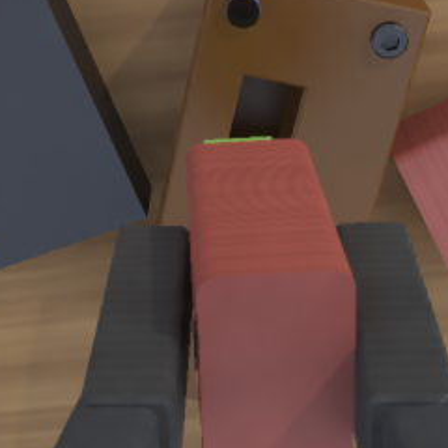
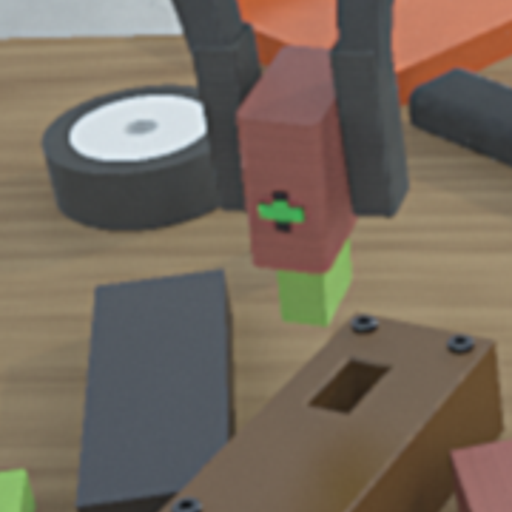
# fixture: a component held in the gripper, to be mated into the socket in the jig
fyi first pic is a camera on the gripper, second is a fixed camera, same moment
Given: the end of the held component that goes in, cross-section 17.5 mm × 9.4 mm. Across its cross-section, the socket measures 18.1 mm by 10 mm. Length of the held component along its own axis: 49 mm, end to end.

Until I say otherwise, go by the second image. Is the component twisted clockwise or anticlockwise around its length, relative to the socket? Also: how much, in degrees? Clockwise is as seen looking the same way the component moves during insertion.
Anticlockwise, 14 deg

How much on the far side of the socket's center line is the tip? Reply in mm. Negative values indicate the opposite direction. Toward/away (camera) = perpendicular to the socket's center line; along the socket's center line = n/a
0.9

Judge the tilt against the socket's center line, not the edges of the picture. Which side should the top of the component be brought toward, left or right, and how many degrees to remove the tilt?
Left, 4°

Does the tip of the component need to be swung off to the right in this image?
Yes.

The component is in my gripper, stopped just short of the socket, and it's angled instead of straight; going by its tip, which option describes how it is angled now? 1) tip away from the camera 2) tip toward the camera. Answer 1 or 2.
1

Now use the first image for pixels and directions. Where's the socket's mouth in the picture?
x=261, y=133

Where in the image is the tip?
x=238, y=191

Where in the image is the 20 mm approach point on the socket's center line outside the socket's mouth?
x=264, y=187

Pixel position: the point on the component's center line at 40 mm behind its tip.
x=268, y=355

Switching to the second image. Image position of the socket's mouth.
x=348, y=384

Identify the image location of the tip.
x=317, y=301

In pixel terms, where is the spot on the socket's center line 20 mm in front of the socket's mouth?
x=335, y=302

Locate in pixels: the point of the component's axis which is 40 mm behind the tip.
x=303, y=124

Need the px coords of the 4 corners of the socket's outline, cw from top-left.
x=349, y=356, x=390, y=365, x=347, y=412, x=305, y=403

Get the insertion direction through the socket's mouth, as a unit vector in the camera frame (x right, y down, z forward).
[0.05, 0.82, 0.57]

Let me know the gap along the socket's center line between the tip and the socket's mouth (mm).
20.3 mm

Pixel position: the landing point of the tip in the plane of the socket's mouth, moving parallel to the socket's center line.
x=330, y=384

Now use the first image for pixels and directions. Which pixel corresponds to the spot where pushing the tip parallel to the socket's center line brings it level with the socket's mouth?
x=238, y=136
